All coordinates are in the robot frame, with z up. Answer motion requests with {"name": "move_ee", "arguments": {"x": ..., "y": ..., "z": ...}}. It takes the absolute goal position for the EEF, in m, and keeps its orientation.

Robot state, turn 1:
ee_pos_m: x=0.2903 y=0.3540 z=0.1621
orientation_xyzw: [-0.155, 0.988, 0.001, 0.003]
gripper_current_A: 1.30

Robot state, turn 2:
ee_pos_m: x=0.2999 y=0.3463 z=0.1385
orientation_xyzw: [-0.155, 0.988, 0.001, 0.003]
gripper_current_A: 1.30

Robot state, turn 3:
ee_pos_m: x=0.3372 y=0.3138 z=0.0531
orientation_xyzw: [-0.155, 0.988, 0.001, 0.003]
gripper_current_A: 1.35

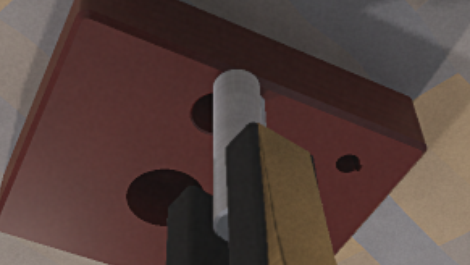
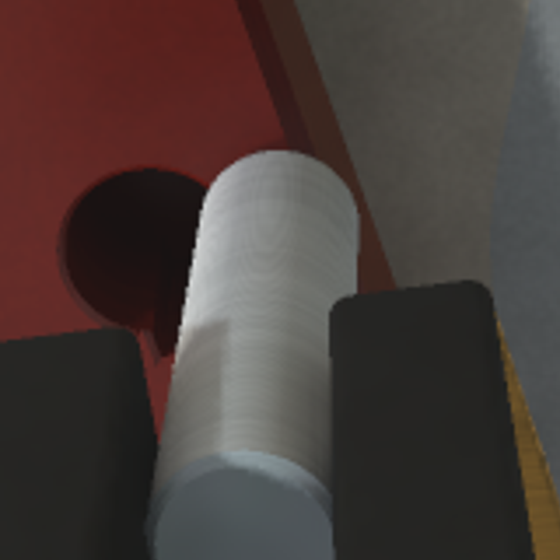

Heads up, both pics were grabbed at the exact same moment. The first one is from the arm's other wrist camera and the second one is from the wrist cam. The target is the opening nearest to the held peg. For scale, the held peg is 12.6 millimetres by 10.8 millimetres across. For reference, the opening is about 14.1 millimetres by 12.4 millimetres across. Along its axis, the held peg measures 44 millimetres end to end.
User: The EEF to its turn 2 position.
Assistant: {"name": "move_ee", "arguments": {"x": 0.2999, "y": 0.3463, "z": 0.1385}}
